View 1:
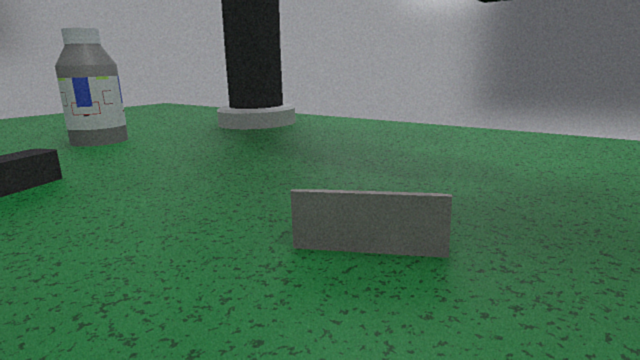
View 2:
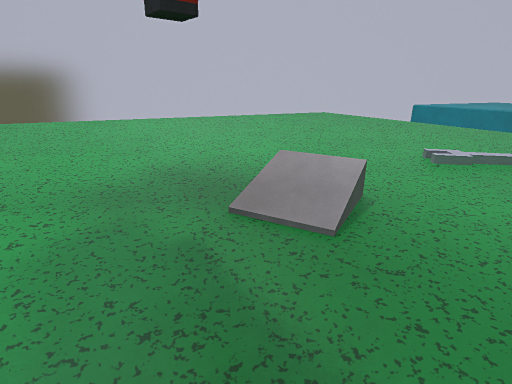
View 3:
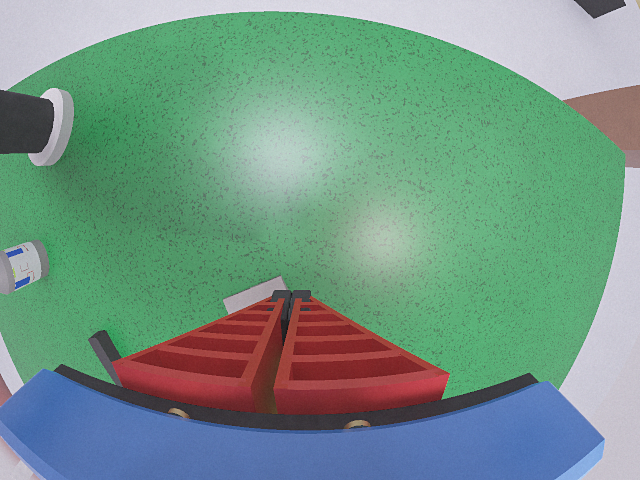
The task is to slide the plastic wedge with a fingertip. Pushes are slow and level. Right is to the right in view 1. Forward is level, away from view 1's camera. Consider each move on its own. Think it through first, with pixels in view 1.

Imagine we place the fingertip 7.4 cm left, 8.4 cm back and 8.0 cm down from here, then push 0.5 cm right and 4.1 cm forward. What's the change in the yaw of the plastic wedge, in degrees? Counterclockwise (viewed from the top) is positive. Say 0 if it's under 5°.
Center of mass: [373, 209]
Path: [343, 250] to [349, 205]
Looking along the push, its line passes 1.0 cm left of the center of mass.
Pushing on the left turns it clockwise.
Answer: -25

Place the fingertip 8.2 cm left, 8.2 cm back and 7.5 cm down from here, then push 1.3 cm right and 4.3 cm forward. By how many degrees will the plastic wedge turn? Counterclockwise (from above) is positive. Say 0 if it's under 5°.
Center of mass: [373, 209]
Path: [319, 233] to [350, 190]
Looking along the push, its line passes 0.9 cm left of the center of mass.
Pushing on the left turns it clockwise.
Answer: -27

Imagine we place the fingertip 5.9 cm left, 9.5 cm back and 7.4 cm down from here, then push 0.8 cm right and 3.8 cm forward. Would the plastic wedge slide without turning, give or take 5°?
Center of mass: [373, 209]
Path: [401, 246] to [403, 201]
Looking along the push, its line passes 1.2 cm right of the center of mass.
Pushing on the right turns it counterclockwise.
Answer: No
